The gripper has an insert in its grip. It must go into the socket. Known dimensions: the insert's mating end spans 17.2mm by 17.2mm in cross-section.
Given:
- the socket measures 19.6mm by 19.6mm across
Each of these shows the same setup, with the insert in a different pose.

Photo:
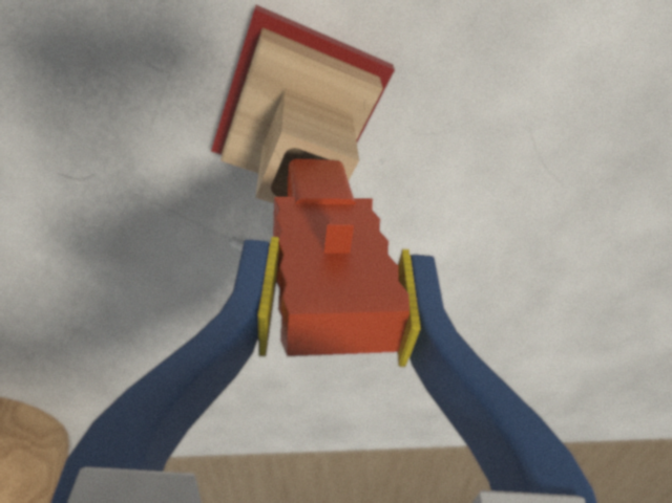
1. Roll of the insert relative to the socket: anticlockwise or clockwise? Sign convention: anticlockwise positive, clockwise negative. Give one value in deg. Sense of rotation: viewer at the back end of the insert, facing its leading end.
17

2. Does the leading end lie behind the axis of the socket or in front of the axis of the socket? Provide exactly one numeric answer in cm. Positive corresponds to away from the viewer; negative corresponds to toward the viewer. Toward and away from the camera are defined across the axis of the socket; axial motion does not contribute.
0.00

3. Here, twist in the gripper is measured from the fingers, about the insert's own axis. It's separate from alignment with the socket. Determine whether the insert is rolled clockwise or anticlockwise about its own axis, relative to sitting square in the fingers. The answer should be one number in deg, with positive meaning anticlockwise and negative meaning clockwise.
0

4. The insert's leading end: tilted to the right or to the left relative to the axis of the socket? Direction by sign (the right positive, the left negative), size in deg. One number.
-6
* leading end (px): (314, 182)
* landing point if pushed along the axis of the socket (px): (314, 179)
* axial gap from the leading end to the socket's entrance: 0.16 cm

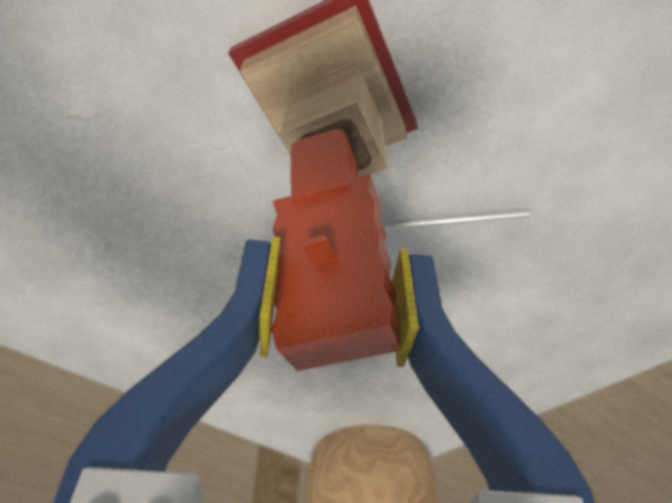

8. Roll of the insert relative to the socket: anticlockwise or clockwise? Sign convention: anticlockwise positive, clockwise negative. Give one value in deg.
-7

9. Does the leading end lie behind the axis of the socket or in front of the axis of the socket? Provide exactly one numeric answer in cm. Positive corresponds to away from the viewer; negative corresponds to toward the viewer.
-0.30

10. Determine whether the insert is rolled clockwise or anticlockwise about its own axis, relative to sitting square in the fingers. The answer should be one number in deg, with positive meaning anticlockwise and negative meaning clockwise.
23

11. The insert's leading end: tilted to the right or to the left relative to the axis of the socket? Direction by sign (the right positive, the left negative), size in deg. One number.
-5
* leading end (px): (323, 155)
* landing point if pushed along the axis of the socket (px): (324, 143)
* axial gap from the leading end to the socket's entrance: 0.68 cm

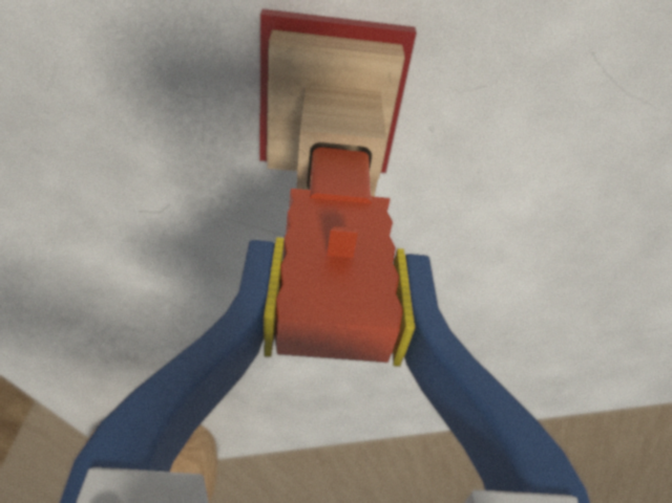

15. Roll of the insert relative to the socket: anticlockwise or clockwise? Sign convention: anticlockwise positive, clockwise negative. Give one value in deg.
0

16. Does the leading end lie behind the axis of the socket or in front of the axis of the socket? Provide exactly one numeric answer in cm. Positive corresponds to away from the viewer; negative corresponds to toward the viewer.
0.00

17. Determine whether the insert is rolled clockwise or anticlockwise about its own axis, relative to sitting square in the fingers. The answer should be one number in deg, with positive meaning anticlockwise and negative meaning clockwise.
0

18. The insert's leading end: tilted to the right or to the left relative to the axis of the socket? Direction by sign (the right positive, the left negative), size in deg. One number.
0
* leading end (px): (338, 171)
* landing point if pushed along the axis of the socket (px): (338, 170)
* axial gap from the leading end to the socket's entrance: 0.05 cm
